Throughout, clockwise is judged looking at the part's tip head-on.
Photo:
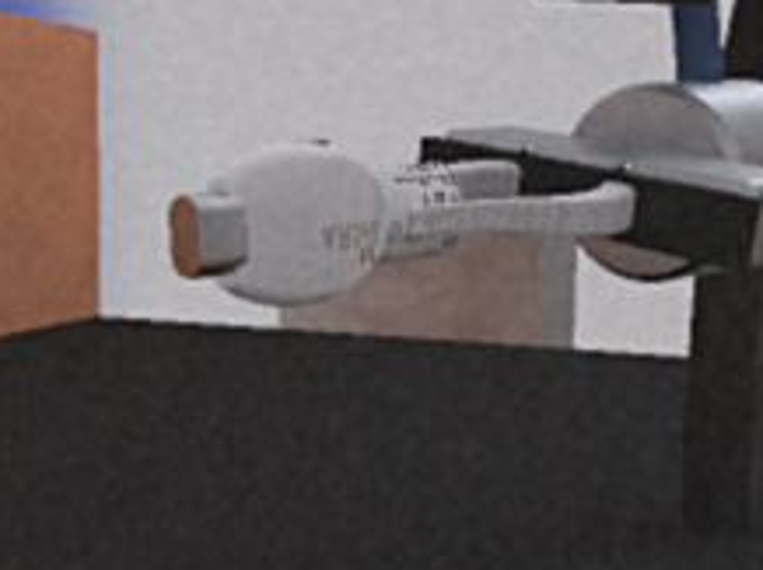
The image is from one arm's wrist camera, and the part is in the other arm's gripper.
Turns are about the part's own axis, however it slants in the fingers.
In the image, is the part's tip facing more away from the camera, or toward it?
toward
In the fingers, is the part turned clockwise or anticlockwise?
anticlockwise
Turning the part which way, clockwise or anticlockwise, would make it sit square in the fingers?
clockwise
